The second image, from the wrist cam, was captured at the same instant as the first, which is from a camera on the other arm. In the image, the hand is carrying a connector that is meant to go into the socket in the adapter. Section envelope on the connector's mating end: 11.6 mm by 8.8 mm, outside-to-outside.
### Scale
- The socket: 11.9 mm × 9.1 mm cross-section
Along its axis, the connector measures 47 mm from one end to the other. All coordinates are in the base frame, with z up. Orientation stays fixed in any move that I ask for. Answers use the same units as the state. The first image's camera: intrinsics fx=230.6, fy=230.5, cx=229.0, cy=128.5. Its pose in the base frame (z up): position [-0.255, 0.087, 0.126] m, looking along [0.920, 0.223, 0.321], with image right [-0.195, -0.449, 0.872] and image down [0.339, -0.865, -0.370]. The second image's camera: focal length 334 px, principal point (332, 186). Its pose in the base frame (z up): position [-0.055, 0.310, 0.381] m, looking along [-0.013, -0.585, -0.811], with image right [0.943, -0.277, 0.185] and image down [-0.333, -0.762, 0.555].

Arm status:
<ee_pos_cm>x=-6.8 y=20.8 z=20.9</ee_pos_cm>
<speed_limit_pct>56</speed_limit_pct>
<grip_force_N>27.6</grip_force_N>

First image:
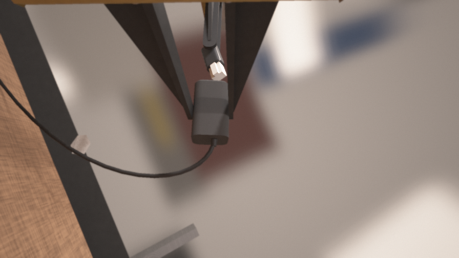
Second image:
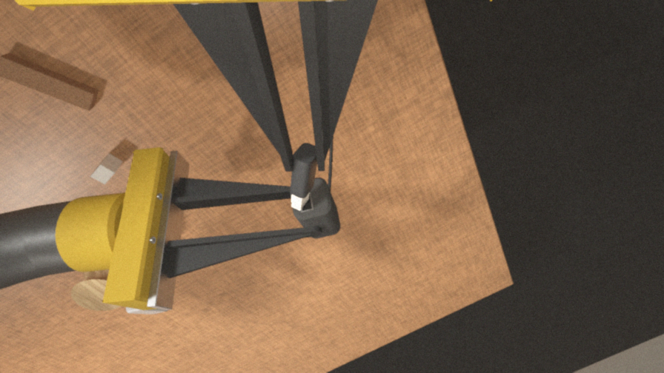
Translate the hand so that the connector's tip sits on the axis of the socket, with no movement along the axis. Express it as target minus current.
x=0.3 y=0.1 z=-0.2
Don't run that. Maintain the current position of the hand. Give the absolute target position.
x=-6.8 y=20.8 z=20.9
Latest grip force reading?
27.6 N
